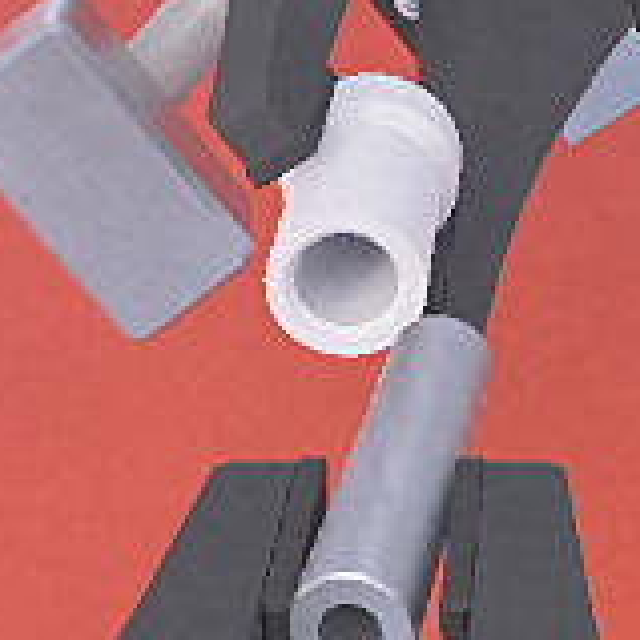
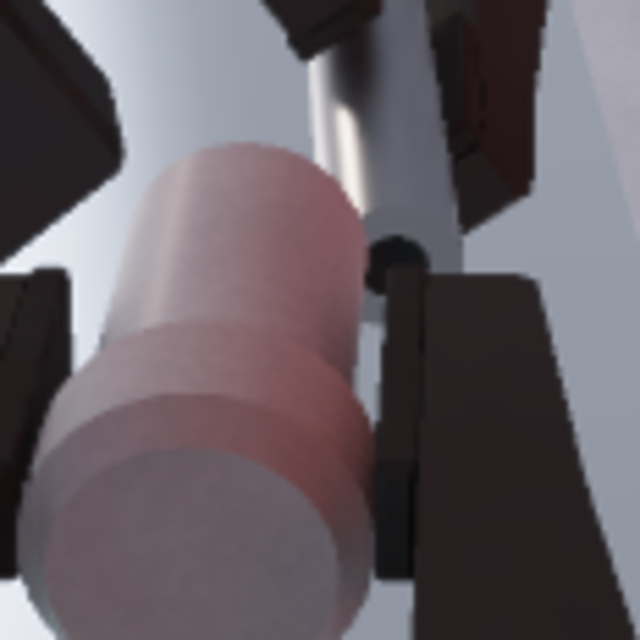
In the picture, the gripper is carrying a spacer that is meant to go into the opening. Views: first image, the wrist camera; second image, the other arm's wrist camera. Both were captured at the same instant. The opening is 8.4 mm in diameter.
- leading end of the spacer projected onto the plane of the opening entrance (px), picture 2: [390, 319]
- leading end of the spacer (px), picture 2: [393, 266]
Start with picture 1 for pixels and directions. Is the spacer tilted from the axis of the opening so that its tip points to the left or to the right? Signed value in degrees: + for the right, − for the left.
7
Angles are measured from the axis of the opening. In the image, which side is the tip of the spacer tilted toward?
Right
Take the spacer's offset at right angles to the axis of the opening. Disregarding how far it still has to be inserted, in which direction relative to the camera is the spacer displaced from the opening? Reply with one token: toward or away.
away
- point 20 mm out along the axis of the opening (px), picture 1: [309, 444]
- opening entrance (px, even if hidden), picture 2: [246, 249]
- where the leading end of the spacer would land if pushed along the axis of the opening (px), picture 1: [445, 327]
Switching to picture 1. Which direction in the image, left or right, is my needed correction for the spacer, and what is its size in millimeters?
Left, 8 mm
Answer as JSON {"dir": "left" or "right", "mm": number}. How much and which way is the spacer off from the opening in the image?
{"dir": "right", "mm": 8}
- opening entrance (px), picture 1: [345, 285]
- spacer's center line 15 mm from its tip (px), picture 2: [376, 111]
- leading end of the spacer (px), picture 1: [441, 362]
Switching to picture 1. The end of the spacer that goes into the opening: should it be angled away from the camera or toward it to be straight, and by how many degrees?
Toward the camera, 2°
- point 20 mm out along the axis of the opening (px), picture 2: [279, 60]
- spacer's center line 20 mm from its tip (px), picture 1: [387, 524]
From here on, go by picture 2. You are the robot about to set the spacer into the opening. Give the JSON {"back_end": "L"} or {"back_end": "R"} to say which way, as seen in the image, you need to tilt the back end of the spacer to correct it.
{"back_end": "R"}
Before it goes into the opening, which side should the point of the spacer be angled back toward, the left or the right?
It should be angled back toward the left.
